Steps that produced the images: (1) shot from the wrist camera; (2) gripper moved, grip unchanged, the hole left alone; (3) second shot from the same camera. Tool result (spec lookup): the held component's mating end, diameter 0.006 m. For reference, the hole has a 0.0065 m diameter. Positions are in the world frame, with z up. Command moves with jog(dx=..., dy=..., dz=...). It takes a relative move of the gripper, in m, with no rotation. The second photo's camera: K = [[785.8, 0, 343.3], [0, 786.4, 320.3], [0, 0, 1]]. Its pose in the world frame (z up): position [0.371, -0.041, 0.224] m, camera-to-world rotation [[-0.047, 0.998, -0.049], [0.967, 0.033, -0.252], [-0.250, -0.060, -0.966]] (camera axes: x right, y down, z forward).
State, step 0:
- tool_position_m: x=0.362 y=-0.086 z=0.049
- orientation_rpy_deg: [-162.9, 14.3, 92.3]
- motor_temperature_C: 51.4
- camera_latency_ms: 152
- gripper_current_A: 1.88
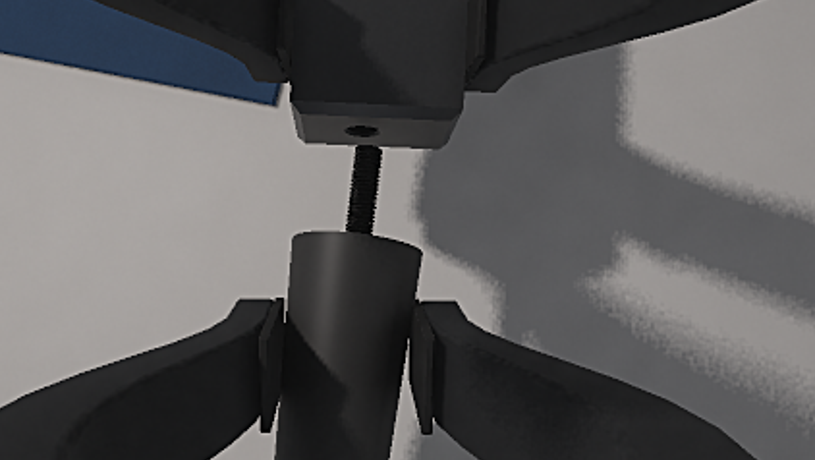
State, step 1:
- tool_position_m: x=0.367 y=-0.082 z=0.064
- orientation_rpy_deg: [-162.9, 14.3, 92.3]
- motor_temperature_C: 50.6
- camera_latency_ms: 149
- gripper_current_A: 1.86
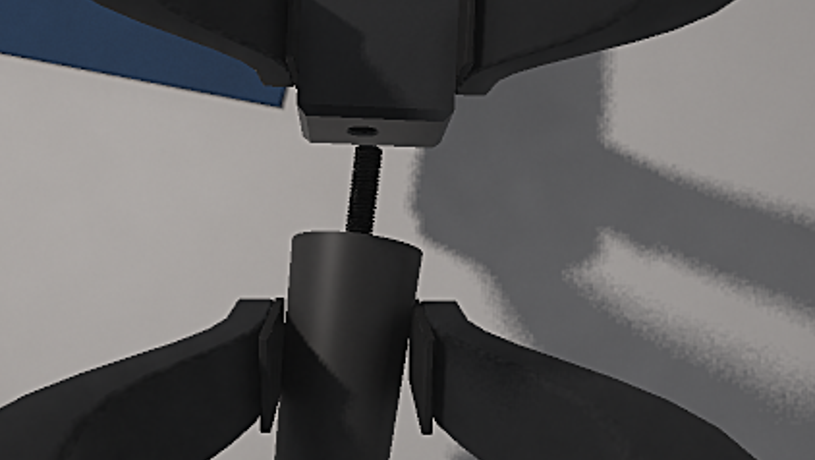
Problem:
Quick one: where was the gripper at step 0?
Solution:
x=0.362 y=-0.086 z=0.049
